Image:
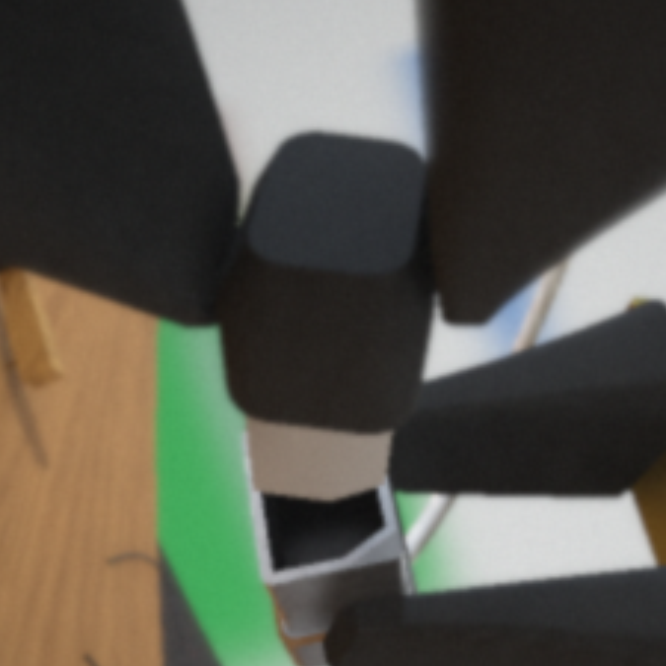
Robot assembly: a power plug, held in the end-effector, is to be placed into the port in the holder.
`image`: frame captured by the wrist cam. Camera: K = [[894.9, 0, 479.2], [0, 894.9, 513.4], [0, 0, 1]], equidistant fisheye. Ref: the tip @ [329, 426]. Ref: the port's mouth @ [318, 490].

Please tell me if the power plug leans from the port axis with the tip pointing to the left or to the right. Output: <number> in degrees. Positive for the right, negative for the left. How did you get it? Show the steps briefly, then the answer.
Tip at [329, 426]
30 mm back along its center line: [338, 238]
If it were straight, that would be at [291, 242]
The difference has a component of 46.3 px to the right
At about 11.4 px/mm, that's 46.3 / 11.4 = 4.1 mm
Its tail end leans asin(4.1 / 30) = 8° that way, so its tip points to the left
Answer: -8

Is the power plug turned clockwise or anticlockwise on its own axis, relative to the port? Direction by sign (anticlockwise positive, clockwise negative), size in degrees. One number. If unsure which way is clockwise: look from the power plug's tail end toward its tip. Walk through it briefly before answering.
Across its tip, its midline runs from [269, 419] to [391, 435]
Matched to the port, that would run from [268, 434] to [390, 419]
So it's rolled about 17° clockwise
Answer: -17
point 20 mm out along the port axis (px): [294, 401]
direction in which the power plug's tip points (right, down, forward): [-0.16, 0.47, 0.87]
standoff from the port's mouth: 12.9 mm
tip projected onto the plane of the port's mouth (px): [342, 481]
